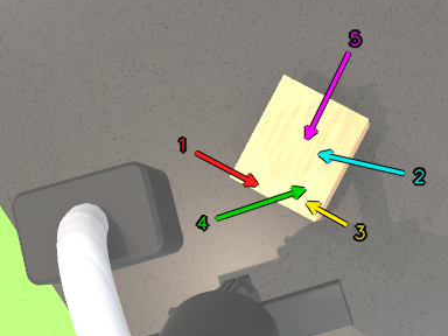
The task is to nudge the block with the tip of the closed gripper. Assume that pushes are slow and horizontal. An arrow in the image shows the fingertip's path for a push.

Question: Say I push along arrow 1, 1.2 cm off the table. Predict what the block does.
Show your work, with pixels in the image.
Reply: The push goes from (196, 153) to (255, 184).
In the image, it goes mostly right.
The center of mass is at (303, 150).
The push's line passes below the center of mass.
Pushing right, below the center of mass, turns it counterclockwise.
Answer: It slides, and turns counterclockwise by about 30° (seen from above).
